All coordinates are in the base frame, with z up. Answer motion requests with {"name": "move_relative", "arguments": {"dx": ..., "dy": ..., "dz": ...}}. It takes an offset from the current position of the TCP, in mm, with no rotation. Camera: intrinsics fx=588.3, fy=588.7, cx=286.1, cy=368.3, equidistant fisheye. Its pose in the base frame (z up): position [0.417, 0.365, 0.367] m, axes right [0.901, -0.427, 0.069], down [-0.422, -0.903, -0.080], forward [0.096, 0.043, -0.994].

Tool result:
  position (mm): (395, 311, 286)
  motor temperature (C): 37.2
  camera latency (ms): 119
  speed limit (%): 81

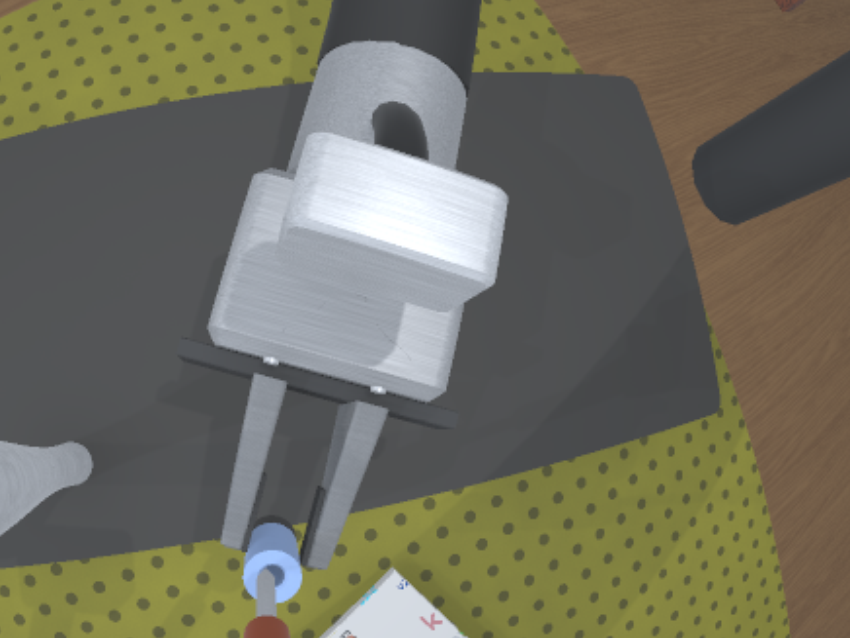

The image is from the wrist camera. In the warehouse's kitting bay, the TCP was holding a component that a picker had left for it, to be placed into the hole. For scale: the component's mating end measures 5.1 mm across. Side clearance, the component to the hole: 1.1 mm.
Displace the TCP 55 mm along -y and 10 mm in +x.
{"name": "move_relative", "arguments": {"dx": 10, "dy": -55, "dz": 0}}
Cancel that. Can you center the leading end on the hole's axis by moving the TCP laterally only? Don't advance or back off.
{"name": "move_relative", "arguments": {"dx": 1, "dy": -4, "dz": 0}}
